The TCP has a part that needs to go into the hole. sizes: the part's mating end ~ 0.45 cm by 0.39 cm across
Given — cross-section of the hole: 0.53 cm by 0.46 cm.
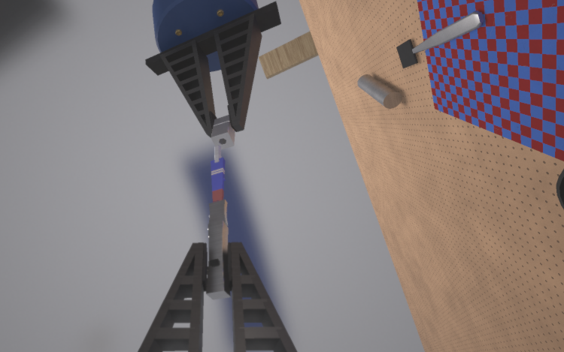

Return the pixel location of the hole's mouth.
(222,141)
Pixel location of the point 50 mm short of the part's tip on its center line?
(218,210)
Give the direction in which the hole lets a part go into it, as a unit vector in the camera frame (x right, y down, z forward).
[0.09, -0.67, 0.74]
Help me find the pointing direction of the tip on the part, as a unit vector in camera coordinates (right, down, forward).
[0.00, -0.72, 0.70]
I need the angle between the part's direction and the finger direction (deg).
0°
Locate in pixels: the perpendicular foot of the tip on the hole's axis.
(221,150)
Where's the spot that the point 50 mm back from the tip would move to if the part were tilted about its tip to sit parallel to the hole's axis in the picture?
(208,206)
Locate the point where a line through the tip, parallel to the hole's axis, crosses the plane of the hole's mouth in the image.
(219,138)
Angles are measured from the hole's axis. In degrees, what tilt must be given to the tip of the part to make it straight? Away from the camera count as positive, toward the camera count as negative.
+3°
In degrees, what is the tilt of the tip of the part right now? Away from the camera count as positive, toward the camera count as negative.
-3°
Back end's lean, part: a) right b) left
a
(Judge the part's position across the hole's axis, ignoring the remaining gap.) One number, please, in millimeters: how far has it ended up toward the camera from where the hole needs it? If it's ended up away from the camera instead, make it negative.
+2.3 mm
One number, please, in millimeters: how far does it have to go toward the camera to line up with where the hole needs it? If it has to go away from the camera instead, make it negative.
-2.3 mm
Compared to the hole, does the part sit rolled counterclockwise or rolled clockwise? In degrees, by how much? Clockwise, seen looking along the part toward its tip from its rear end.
Hard to tell from this view: somewhere between 31° clockwise and 11° counterclockwise. A closer look or another angle would help.
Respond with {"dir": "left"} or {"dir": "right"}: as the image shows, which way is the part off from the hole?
{"dir": "left"}
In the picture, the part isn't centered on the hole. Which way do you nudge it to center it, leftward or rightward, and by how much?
Rightward, 2.6 mm
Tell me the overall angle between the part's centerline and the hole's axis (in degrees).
6°
